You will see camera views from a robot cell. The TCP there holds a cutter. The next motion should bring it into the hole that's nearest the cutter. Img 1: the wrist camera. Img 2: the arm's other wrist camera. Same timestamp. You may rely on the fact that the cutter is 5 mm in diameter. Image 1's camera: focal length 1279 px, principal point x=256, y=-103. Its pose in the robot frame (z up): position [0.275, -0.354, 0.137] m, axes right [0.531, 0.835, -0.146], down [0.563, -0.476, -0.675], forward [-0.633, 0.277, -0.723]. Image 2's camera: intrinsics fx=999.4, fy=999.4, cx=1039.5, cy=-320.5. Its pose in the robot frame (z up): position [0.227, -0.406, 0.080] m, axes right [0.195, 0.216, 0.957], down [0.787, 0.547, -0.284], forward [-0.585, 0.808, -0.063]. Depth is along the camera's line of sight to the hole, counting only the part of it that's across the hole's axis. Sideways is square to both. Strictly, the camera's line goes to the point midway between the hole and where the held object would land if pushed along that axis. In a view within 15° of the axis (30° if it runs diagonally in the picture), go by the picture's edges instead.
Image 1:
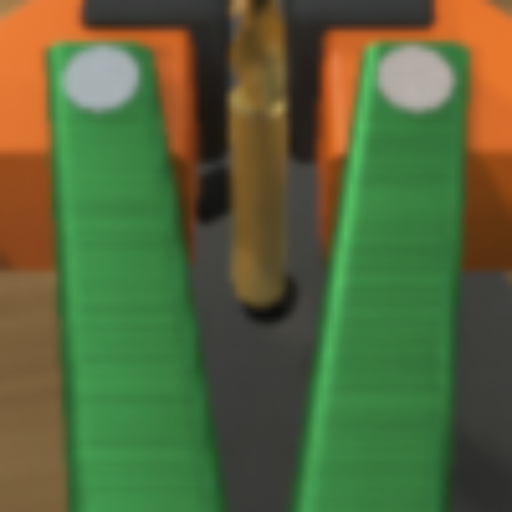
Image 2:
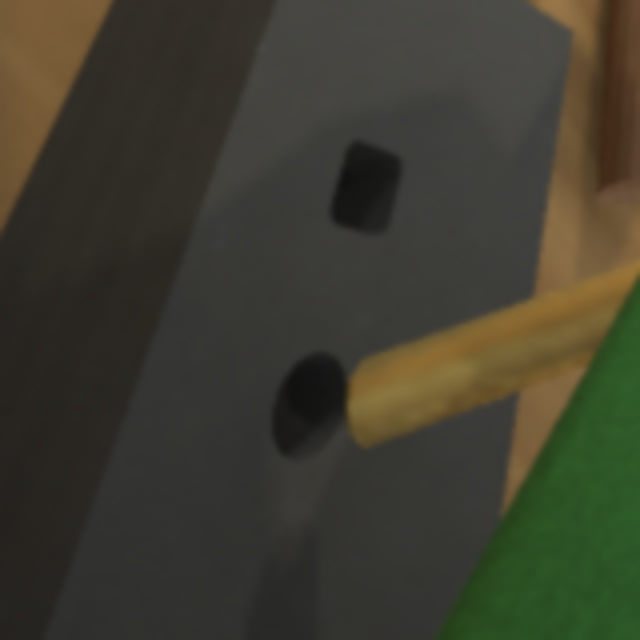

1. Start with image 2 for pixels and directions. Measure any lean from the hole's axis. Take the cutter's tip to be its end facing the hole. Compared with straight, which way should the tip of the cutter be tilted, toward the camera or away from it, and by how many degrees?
Away from the camera, 15.4°
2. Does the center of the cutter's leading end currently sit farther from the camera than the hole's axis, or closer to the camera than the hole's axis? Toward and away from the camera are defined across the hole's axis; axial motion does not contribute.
closer
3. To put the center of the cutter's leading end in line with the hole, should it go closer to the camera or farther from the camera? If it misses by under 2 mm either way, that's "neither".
neither
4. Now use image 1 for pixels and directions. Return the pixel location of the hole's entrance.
x=269, y=296
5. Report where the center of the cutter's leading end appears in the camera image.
x=259, y=287
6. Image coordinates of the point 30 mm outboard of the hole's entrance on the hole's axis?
x=220, y=137
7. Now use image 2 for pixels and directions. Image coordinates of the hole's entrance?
x=310, y=404
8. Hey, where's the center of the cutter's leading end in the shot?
x=360, y=404
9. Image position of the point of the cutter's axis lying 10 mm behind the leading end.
x=523, y=345
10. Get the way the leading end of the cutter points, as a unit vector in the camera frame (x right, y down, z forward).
[-0.95, 0.24, -0.22]
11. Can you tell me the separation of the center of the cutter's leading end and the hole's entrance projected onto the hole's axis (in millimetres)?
4.6
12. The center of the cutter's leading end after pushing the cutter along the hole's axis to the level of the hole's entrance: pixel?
x=296, y=421
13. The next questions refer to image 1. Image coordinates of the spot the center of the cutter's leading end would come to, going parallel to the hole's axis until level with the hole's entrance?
x=266, y=308
